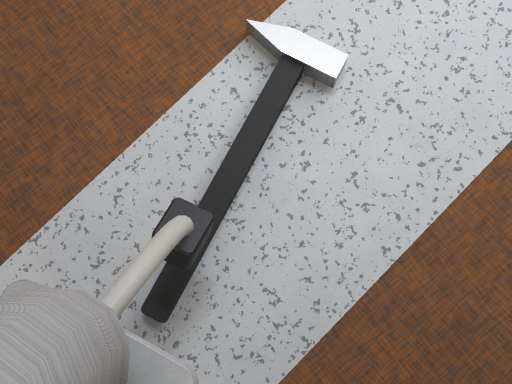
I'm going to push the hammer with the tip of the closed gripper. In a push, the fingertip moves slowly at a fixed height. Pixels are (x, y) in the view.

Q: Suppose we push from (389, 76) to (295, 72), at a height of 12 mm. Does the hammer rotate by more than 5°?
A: No
